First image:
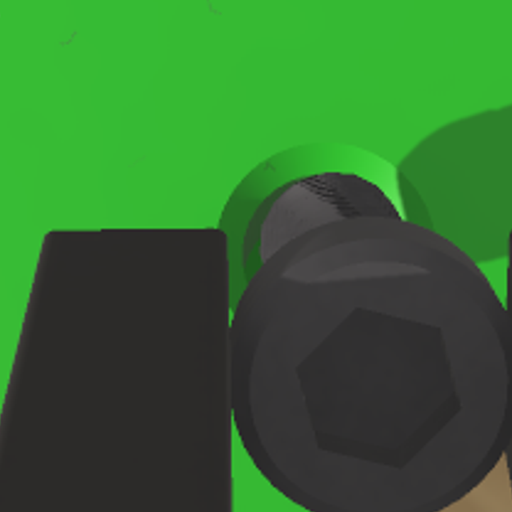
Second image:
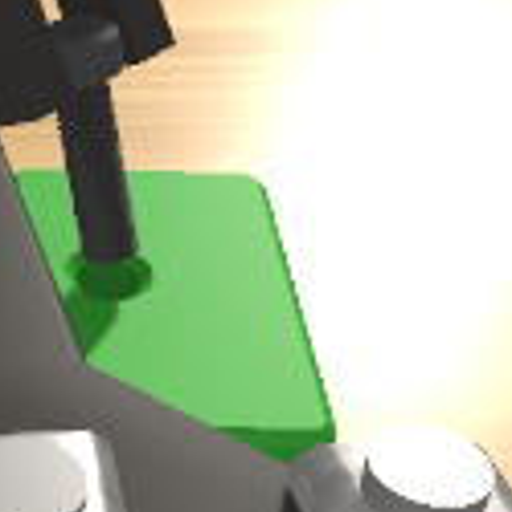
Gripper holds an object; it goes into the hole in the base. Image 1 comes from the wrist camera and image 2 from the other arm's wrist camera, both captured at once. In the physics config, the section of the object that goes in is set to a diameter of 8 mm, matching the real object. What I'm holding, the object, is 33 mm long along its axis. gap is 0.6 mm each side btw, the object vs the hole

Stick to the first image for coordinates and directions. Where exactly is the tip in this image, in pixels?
[332, 242]
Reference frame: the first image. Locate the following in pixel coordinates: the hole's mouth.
[326, 252]
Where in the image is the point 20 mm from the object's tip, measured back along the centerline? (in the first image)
[358, 321]
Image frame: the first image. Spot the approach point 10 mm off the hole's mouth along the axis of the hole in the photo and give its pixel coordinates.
[332, 230]
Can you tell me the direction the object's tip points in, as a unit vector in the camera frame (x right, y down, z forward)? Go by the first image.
[-0.10, -0.23, 0.97]
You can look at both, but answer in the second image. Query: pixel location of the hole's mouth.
[109, 272]
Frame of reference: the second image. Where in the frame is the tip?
[111, 252]
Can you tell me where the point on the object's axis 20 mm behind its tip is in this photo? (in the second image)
[86, 119]
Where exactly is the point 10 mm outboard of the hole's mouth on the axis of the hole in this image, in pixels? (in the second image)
[115, 214]
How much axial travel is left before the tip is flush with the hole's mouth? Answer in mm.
3.8 mm
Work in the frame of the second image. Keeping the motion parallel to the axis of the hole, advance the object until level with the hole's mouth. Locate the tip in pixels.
[108, 273]
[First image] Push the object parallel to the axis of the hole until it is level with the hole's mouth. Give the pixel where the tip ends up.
[330, 250]
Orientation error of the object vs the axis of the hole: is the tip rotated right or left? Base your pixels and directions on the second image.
right
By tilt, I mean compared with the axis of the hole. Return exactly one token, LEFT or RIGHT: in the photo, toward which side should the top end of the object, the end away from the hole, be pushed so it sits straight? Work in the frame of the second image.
RIGHT
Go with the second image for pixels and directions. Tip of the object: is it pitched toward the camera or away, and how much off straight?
Toward, 9°
